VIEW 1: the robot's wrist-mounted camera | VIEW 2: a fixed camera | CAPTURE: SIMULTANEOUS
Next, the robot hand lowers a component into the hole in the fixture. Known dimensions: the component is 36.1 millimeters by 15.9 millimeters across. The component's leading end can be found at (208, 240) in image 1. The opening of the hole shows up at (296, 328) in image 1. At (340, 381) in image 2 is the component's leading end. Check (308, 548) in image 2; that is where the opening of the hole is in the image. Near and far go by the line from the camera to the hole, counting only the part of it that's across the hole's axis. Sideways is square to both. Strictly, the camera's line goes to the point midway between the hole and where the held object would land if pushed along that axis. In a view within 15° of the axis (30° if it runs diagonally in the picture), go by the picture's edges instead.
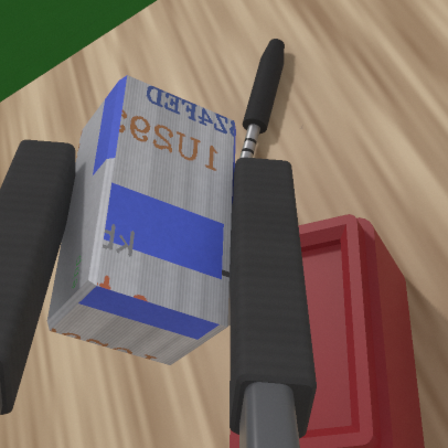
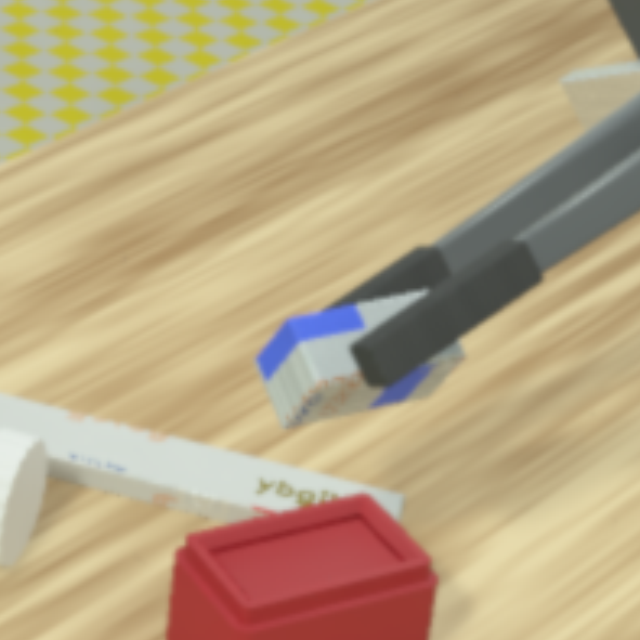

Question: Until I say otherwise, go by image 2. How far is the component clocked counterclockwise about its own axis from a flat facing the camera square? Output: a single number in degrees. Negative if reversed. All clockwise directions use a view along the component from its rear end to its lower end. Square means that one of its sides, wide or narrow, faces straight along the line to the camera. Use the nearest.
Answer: -30.8
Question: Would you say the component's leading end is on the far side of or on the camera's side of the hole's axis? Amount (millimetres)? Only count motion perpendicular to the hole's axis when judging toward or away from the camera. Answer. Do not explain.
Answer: 3.9 mm to the far side
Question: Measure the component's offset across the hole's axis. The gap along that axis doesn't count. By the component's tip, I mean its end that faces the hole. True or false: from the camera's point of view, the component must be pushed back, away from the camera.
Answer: False
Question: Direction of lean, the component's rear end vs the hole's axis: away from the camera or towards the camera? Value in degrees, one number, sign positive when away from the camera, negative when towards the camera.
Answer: -26.5
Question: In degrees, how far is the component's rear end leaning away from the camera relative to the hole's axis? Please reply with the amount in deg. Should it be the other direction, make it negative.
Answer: -26.5
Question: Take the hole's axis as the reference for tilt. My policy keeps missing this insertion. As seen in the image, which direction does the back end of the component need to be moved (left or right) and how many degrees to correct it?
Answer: Left, 18.4 degrees
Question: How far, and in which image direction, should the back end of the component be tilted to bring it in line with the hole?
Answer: 18.4° to the left
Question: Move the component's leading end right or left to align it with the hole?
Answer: Left
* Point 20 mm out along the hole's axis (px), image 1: (252, 280)
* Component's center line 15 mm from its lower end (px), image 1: (121, 208)
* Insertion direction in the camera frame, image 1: [0.48, 0.55, 0.68]
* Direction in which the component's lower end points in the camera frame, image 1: [0.87, 0.34, 0.36]
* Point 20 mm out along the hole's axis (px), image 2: (318, 470)
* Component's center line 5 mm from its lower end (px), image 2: (349, 370)
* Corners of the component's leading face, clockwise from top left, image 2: (257, 365), (395, 337), (421, 396), (283, 426)
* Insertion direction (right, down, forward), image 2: [-0.05, 0.92, 0.39]
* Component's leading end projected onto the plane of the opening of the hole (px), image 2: (319, 539)
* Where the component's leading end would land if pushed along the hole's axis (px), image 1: (306, 346)
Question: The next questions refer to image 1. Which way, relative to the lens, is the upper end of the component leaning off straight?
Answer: Away from the lens
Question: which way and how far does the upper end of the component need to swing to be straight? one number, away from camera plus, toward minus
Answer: -20.3°
